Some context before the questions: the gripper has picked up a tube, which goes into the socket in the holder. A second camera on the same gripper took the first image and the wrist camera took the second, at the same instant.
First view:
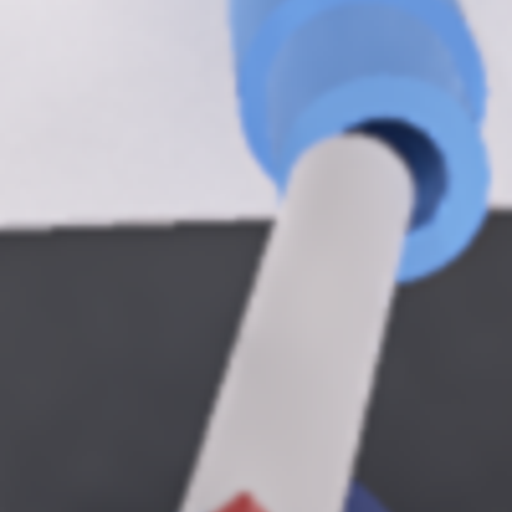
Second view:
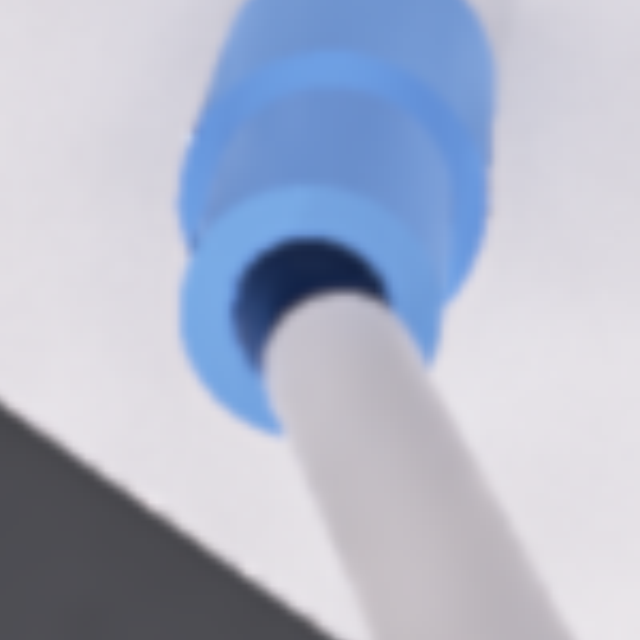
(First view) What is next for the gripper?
Tilt the tube's tail end 9 degrees to the right and 6 degrees toward the top of the picture, pivoting on its tip. Move the tube 2.5 mm to the right. Then push it straight in.
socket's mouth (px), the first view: (383, 179)
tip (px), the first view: (350, 193)
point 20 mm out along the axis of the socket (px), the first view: (405, 262)
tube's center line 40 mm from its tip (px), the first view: (278, 453)
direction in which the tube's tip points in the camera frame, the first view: [0.15, -0.40, 0.90]
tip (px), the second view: (340, 368)
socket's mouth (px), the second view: (310, 314)
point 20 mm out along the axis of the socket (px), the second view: (288, 424)
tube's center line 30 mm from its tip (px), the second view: (430, 555)
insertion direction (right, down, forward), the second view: [0.00, -0.30, 0.95]
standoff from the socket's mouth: 4.3 mm
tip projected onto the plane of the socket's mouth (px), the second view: (344, 345)
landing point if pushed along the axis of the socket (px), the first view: (346, 177)
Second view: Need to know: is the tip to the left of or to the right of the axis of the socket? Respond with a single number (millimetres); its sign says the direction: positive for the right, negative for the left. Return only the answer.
2.1
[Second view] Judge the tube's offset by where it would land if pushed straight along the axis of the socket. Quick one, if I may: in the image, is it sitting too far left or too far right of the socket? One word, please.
right
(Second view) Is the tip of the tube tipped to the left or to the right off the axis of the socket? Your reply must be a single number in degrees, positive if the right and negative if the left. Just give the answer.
-11
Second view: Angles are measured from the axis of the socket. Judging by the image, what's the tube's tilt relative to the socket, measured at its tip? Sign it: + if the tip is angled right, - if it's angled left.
-11°
